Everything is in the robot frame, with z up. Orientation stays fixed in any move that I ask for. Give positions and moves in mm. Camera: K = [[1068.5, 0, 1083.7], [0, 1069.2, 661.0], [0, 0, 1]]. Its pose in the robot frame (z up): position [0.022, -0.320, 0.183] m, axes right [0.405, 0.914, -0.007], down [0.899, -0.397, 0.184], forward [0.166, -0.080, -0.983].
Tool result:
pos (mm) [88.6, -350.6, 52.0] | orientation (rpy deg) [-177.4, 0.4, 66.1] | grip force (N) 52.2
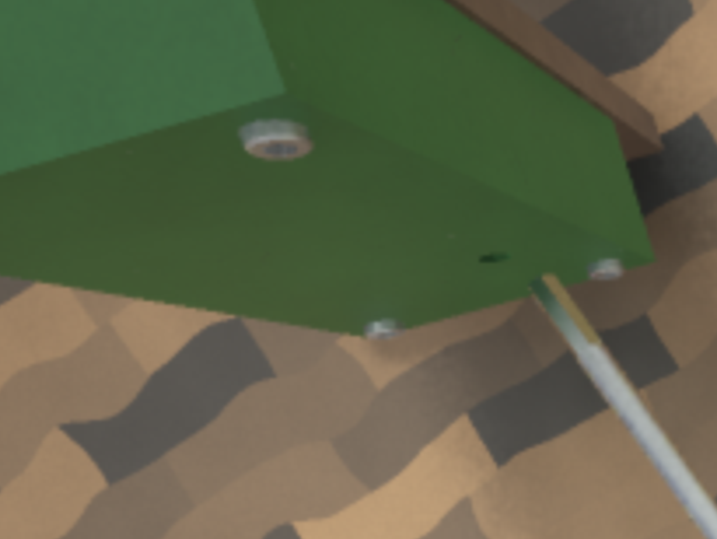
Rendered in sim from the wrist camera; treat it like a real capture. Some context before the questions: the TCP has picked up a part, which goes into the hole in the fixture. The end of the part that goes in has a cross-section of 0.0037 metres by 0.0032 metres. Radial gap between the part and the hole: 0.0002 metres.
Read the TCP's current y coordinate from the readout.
-350.6 mm
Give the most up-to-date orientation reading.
[-177.4, 0.4, 66.1]
